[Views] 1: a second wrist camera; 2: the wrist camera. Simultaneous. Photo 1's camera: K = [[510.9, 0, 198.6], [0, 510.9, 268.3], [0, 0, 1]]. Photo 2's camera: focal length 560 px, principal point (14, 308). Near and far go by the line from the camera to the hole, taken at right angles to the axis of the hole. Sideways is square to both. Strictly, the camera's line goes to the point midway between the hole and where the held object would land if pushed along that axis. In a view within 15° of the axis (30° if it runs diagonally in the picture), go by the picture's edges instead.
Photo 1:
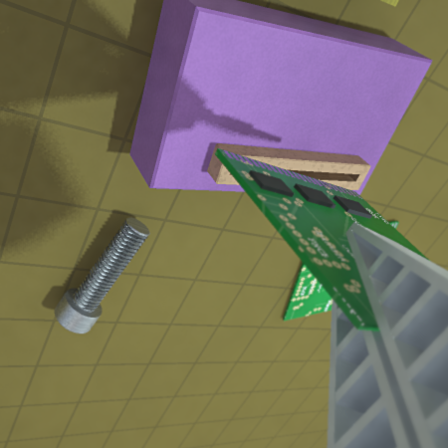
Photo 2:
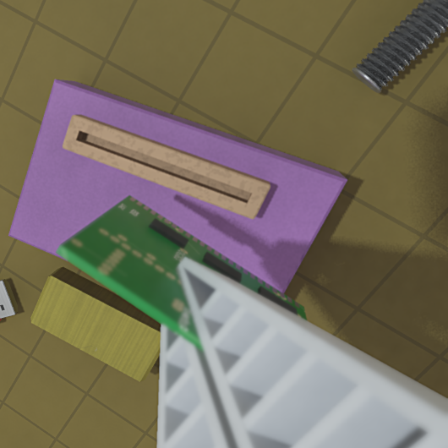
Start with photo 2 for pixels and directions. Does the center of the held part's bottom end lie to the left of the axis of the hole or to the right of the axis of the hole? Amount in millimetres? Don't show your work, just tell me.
Right, 17.5 mm
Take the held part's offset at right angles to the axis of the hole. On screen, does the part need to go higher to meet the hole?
Yes
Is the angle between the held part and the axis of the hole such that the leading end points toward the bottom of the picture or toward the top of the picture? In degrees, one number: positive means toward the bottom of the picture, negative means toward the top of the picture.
0
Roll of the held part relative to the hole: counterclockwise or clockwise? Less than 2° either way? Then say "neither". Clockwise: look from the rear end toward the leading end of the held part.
Clockwise
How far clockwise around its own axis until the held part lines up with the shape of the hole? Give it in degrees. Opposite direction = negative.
-11
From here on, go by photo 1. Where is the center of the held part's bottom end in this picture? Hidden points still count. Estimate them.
(292, 174)
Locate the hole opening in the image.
(299, 174)
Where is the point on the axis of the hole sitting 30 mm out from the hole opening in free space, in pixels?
(354, 230)
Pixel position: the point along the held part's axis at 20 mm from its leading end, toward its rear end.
(335, 219)
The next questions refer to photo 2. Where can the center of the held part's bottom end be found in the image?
(212, 251)
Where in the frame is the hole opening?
(160, 165)
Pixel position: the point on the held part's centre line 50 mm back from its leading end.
(189, 321)
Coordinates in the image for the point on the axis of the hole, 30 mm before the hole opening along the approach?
(140, 178)
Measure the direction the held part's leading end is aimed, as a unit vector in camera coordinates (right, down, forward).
[0.38, -0.32, 0.87]
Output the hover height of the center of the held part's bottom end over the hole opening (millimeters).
21.5 mm
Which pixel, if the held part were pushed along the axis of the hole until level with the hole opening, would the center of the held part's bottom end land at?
(218, 233)
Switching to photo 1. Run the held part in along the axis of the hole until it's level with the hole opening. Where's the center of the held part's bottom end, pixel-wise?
(254, 135)
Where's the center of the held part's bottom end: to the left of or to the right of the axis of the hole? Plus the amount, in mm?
Left, 1.3 mm
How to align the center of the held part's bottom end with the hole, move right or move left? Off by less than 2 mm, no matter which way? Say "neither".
neither
